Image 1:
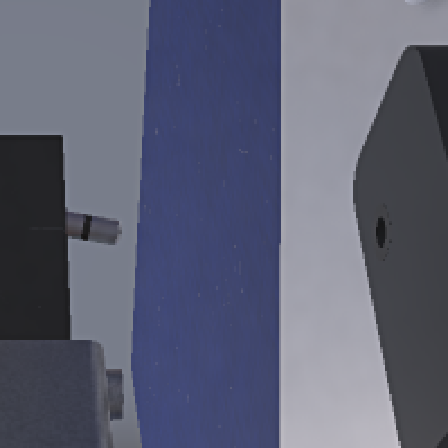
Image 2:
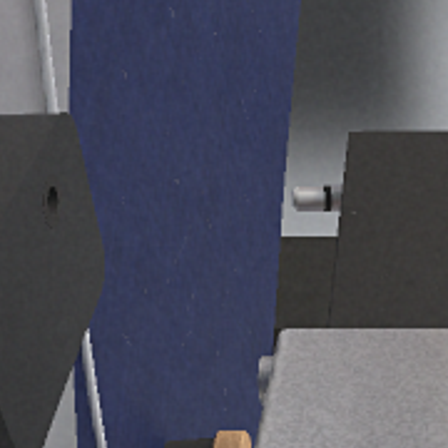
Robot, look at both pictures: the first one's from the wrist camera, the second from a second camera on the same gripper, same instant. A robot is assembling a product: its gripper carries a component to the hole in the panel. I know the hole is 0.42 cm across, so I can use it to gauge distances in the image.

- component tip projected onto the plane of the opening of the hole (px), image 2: [52, 201]
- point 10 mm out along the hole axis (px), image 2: [117, 200]
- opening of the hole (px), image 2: [52, 200]
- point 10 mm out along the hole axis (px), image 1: [307, 232]
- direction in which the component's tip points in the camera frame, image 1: [0.98, 0.18, 0.00]
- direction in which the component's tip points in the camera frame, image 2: [-0.98, 0.02, -0.19]
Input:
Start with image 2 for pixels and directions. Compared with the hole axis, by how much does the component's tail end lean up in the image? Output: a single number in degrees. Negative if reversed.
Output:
0
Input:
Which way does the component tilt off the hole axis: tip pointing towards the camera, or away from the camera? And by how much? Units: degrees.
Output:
towards, 11°
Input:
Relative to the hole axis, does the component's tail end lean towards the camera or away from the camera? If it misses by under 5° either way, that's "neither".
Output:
away
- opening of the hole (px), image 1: [381, 232]
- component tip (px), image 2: [293, 199]
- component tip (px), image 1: [120, 233]
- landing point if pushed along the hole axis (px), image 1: [381, 233]
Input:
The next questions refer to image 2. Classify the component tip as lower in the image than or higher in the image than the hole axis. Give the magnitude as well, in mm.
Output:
0 mm
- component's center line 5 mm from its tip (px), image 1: [83, 227]
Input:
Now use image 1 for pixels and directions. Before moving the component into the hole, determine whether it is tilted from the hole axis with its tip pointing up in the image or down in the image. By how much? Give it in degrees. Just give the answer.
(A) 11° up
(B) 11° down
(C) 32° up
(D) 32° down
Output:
B
